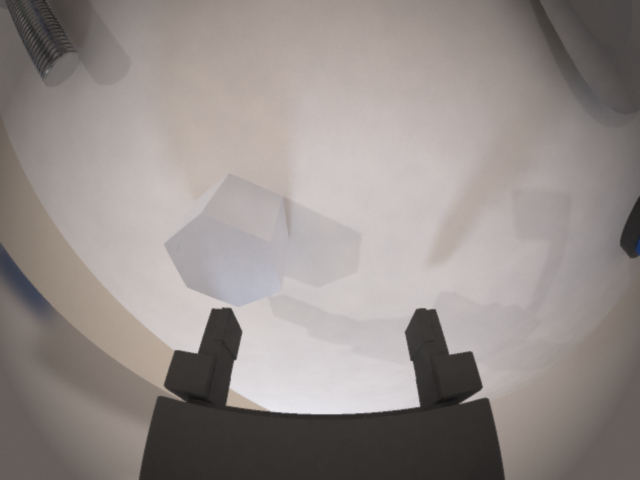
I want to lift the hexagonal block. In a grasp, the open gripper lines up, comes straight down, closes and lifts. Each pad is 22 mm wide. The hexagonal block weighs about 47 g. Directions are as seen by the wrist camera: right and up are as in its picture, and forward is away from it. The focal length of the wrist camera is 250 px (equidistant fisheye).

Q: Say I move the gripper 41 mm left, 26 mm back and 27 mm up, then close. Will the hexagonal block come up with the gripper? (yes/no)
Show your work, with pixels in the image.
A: Open fingertips: [147, 275] and [342, 283]
Their height above the table: 26 mm
Way in: clear.
The fingers overlap it by 5 mm from their tips.
Width at the pads: 43 mm
Once gripped, the pads press on it head-on.
Weight: about 47 g
Center of mass: [232, 242], 13 mm horizontally from the middle of where it's gripped
The pads can hold that.
Answer: yes
